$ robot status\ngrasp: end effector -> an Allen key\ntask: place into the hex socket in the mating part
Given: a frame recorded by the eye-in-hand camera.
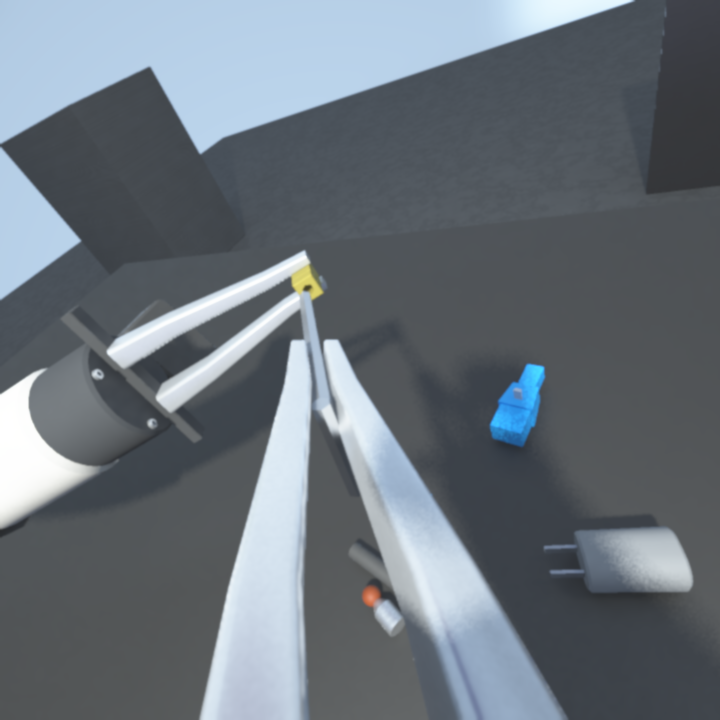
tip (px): (305, 296)
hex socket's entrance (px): (308, 289)
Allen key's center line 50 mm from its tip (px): (315, 359)
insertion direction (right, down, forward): [-0.13, -0.47, 0.87]
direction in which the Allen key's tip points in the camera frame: [-0.13, -0.47, 0.87]
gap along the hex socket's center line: 16.4 mm
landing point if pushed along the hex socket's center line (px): (302, 283)
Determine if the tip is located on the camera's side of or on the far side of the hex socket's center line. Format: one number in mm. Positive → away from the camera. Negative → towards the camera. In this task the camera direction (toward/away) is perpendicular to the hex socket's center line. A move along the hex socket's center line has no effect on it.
-3.2
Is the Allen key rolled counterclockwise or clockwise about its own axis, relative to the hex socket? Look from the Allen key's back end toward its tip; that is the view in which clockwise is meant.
clockwise
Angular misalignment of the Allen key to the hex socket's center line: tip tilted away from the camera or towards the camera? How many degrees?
0°
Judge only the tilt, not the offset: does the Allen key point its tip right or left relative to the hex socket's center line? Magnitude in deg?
0°
